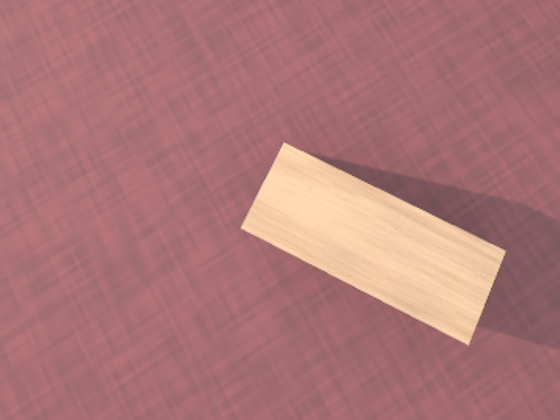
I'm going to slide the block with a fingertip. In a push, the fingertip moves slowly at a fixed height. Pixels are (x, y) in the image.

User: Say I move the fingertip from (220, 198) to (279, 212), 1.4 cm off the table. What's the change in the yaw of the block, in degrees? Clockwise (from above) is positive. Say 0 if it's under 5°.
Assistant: 0
